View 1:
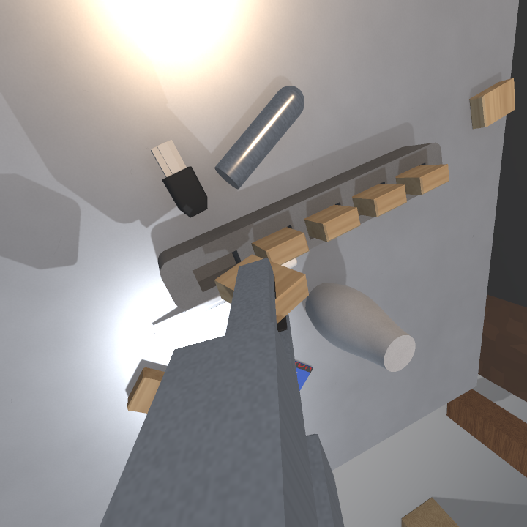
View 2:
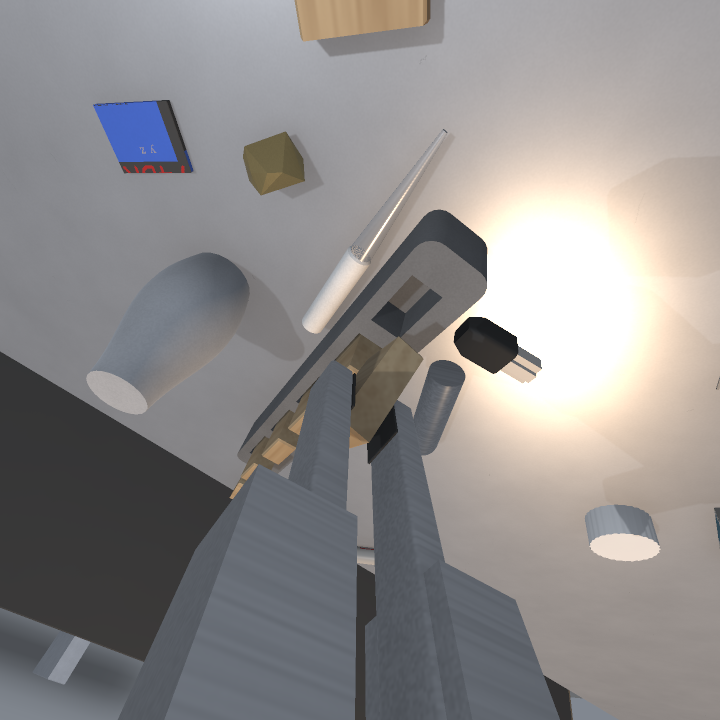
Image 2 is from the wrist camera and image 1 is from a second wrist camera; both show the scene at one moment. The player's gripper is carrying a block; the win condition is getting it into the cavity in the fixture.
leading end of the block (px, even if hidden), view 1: (235, 275)
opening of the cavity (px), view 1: (219, 271)
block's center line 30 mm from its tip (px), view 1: (280, 296)
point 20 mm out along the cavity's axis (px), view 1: (229, 282)
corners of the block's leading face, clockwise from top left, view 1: (215, 279), (249, 256), (254, 271), (221, 295)
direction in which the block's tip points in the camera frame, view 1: [-0.68, -0.27, 0.68]
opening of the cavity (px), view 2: (405, 309)
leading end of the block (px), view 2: (394, 357)
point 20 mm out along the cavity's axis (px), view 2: (396, 343)
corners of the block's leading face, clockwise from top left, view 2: (371, 358), (400, 337), (421, 356), (390, 374)
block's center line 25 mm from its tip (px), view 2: (356, 412)
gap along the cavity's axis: 22.0 mm
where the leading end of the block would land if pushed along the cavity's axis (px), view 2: (404, 319)
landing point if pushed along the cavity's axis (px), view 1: (224, 263)
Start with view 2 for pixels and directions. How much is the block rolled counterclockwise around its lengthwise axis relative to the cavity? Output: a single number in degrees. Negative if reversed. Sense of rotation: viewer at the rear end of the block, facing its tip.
0
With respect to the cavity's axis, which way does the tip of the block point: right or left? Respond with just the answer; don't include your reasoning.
right
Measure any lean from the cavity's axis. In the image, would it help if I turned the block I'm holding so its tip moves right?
No
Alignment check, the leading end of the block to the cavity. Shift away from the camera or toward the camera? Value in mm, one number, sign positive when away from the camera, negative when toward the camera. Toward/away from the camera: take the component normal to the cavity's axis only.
-4.7
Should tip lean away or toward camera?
away
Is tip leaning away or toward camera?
toward
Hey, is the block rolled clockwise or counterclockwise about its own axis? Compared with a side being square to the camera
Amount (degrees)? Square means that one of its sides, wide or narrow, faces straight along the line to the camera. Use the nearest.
clockwise, 12°
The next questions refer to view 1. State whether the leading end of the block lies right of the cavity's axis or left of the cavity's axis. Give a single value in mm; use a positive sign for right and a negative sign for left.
2.7
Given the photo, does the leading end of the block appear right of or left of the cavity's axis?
right
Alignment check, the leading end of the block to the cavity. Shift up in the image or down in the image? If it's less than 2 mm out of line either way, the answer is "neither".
down
